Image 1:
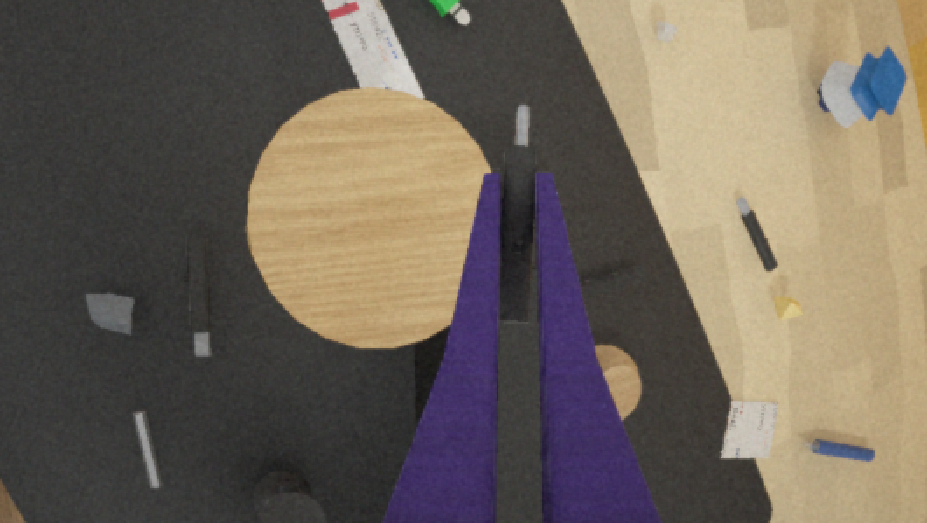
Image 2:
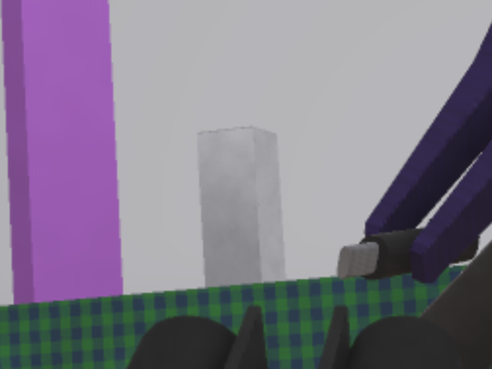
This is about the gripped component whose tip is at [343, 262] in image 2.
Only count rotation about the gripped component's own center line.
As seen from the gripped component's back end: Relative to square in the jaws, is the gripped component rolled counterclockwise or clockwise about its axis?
clockwise
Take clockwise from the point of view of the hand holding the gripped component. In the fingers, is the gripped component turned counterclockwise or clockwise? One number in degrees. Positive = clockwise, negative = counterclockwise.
6
